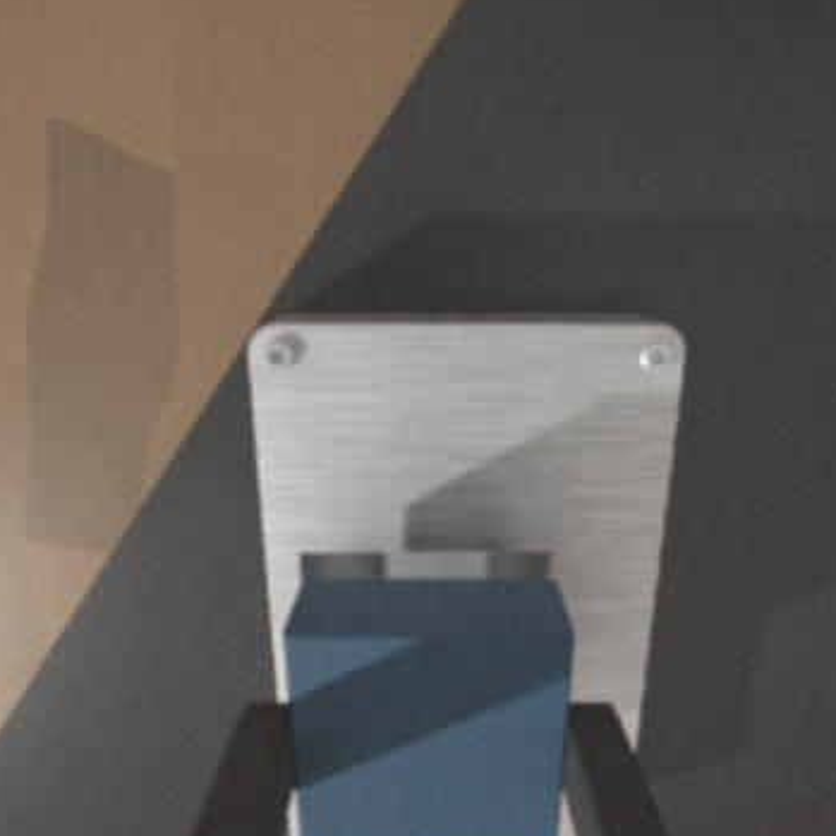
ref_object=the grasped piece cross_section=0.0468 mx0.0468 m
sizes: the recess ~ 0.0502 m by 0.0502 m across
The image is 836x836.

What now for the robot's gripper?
It's lined up and straight, so slide it straight in.

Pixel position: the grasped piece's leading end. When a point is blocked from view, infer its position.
[429, 685]

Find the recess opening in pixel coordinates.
[425, 662]

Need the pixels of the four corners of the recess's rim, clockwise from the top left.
[298, 552], [551, 552], [537, 760], [313, 760]

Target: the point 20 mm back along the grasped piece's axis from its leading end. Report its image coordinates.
[428, 748]

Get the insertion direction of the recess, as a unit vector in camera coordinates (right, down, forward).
[0.00, -0.38, 0.92]

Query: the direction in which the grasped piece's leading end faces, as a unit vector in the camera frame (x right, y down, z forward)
[0.01, -0.38, 0.92]

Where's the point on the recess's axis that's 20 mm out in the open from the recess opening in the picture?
[424, 717]

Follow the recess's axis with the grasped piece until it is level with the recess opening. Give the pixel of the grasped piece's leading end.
[429, 657]

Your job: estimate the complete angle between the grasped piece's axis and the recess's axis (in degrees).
0.4°
